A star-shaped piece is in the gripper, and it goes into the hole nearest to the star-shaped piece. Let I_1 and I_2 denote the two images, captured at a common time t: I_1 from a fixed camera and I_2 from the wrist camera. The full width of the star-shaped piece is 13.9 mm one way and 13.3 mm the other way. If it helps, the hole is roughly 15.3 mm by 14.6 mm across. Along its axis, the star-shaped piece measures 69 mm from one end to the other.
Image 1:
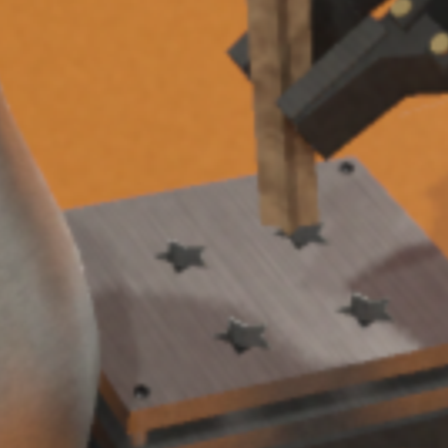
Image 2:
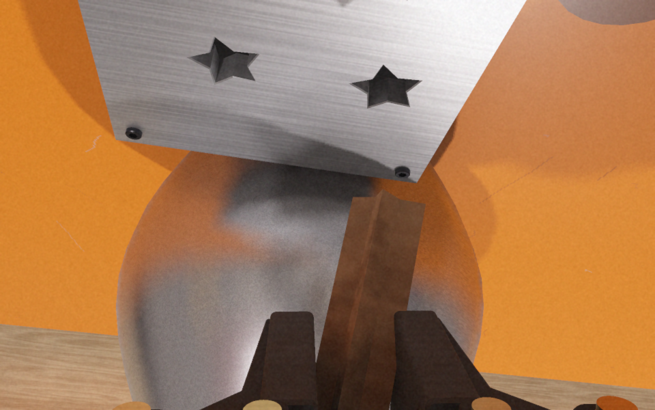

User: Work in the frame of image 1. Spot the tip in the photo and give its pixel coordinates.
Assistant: (290, 219)
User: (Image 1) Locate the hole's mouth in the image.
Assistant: (243, 336)
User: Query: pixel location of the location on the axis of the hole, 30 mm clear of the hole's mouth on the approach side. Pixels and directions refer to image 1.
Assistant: (258, 236)
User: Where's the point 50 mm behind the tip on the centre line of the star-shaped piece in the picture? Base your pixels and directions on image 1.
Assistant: (279, 30)
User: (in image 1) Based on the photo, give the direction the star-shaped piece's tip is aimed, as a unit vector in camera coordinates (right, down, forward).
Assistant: [0.13, 0.82, 0.56]
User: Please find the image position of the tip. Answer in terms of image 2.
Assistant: (390, 205)
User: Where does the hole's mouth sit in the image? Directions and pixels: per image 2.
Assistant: (386, 89)
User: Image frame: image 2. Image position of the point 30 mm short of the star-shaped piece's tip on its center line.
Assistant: (359, 364)
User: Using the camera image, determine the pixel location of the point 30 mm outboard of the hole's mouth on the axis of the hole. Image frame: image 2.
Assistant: (381, 209)
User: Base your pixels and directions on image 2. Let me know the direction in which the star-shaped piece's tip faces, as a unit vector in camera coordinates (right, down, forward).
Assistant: [0.22, -0.92, 0.34]
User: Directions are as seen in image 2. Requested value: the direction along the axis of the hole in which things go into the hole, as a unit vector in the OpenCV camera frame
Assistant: [0.07, -0.89, 0.45]
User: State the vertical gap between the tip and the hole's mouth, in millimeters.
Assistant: 33.1 mm
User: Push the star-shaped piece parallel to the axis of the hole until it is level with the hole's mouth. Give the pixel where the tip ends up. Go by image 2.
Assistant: (395, 66)
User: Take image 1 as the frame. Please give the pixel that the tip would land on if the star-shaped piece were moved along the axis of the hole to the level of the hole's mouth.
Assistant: (273, 329)
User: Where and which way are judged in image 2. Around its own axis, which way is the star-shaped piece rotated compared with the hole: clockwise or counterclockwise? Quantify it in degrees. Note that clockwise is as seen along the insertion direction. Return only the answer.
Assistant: counterclockwise, 6.9 deg
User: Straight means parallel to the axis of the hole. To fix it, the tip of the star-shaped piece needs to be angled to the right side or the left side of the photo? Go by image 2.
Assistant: It needs to be angled to the left side.
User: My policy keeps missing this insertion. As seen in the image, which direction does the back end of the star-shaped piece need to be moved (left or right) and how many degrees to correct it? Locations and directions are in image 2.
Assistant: Right, 8.7 degrees
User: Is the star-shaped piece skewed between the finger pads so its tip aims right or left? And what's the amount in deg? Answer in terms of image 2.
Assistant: right, 13.3 deg
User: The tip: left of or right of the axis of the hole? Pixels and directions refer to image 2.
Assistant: right
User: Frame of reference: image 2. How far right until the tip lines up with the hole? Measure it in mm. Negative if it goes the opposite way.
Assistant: -1.8
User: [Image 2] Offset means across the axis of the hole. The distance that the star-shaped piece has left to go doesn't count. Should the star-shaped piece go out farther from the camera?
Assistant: Yes
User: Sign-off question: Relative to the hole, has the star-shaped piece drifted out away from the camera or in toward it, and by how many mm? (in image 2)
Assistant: In toward the camera, 8.0 mm
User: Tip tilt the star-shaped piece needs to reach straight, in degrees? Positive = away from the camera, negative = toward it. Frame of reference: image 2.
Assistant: +5.8°
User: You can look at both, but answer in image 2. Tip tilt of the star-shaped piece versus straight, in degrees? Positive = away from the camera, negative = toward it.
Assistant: -5.8°
